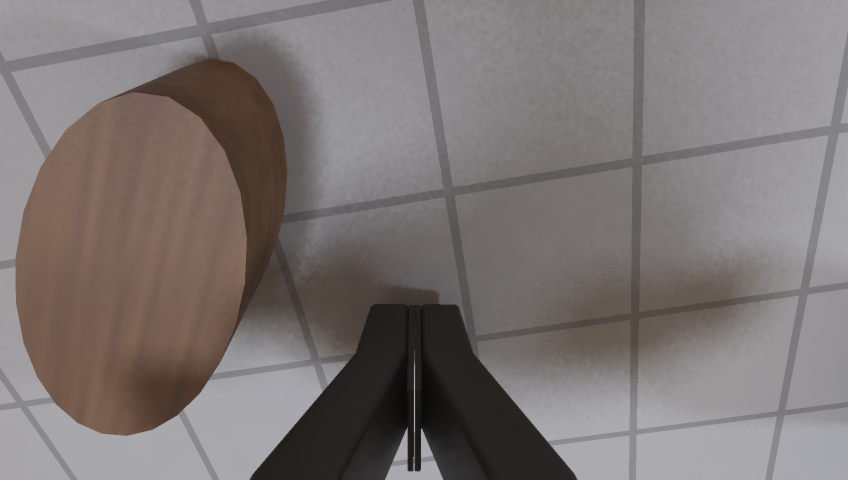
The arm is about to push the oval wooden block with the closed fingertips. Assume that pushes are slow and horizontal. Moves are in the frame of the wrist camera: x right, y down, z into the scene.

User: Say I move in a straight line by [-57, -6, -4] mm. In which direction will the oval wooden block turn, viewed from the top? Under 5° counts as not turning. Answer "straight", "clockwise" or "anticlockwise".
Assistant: clockwise
